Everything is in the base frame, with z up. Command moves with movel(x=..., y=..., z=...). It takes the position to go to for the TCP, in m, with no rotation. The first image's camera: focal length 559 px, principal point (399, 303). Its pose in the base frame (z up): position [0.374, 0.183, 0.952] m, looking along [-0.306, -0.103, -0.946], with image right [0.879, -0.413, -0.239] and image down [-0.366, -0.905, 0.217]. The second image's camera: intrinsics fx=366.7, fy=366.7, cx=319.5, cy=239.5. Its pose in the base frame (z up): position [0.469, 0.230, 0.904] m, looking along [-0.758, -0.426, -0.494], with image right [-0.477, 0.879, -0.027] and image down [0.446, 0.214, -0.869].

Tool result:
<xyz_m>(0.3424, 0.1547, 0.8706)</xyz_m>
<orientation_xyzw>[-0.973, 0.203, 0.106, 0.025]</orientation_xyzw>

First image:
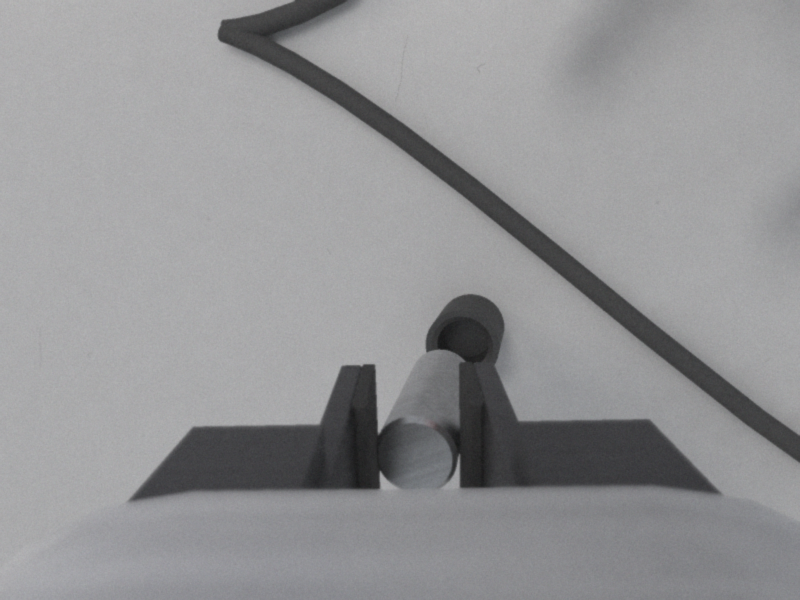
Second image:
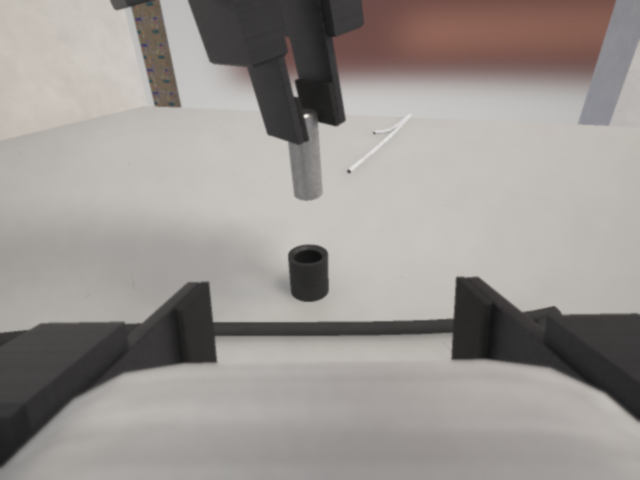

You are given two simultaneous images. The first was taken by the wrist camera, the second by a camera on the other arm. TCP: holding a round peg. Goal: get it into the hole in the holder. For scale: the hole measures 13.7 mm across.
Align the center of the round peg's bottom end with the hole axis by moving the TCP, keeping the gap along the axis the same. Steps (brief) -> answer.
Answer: Now at (0.3424, 0.1547, 0.8706)
Move by (-0.0012, -0.0026, 0.0000)
x: 0.3424 - 0.0012 = 0.3412
y: 0.1547 - 0.0026 = 0.1521
z: 0.8706 + 0.0000 = 0.8706
Answer: movel(x=0.3412, y=0.1521, z=0.8706)
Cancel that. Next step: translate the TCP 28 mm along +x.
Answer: movel(x=0.3704, y=0.1547, z=0.8706)
